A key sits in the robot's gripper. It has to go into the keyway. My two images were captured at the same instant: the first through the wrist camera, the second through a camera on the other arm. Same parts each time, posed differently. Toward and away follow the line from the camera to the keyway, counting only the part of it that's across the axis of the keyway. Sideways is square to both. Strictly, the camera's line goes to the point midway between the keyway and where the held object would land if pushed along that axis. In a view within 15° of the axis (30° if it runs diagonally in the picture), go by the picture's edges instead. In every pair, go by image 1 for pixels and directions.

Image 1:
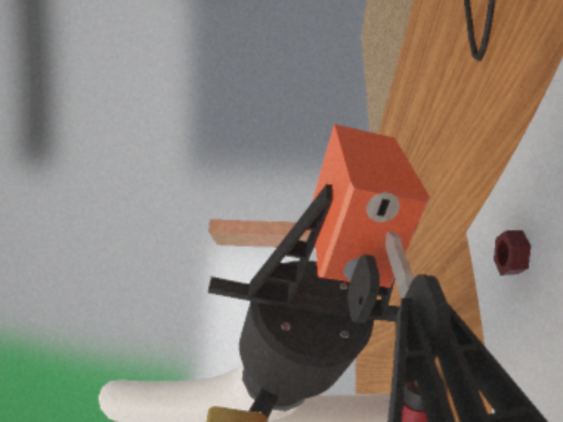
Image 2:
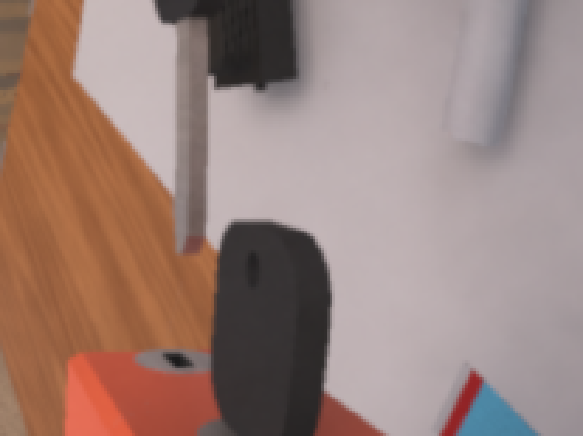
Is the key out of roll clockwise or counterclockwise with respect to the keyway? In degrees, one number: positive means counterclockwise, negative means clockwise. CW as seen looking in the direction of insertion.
1

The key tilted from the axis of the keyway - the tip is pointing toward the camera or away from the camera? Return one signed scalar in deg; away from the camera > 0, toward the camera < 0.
0

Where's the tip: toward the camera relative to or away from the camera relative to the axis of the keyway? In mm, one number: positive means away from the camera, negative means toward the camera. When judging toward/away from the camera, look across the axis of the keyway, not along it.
1.2

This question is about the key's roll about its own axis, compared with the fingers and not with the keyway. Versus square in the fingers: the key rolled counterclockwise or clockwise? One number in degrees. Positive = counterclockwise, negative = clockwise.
-11

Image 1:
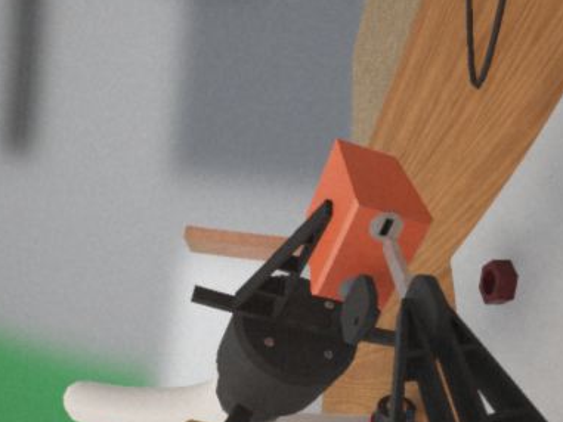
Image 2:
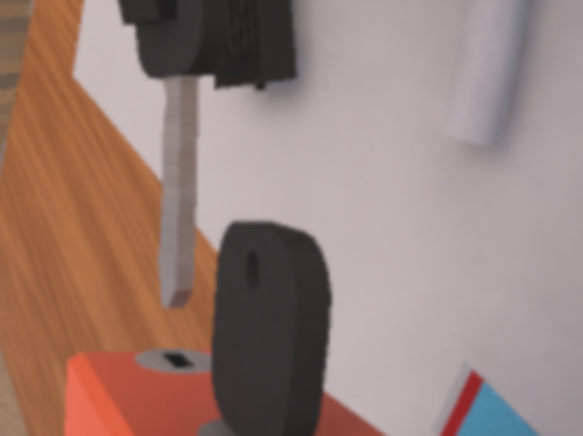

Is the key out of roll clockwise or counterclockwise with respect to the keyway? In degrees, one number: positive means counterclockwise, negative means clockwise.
8

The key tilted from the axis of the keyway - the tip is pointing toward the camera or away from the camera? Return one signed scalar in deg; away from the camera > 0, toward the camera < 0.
1

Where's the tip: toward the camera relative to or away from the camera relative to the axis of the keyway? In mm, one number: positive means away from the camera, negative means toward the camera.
-0.8

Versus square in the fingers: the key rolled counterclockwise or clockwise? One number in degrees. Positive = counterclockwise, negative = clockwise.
-10

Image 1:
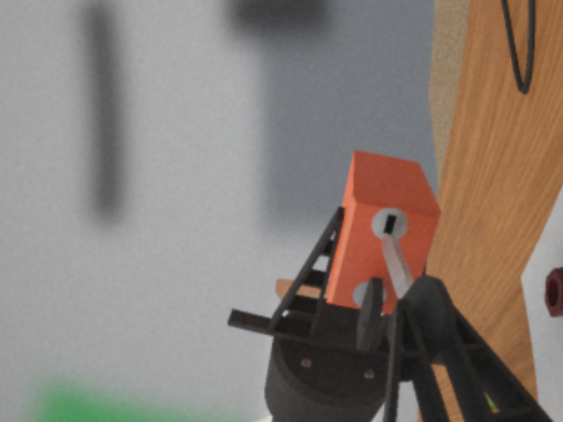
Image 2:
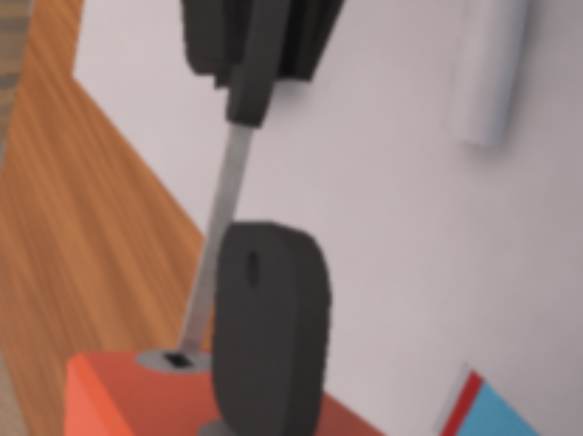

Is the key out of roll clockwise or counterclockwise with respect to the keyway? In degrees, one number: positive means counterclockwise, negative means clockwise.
-16

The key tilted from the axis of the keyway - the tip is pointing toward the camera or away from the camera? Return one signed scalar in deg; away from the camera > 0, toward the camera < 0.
-8

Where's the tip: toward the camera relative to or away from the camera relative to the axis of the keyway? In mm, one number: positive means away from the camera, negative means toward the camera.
3.5

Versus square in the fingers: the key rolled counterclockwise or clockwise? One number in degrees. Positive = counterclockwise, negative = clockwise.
-24
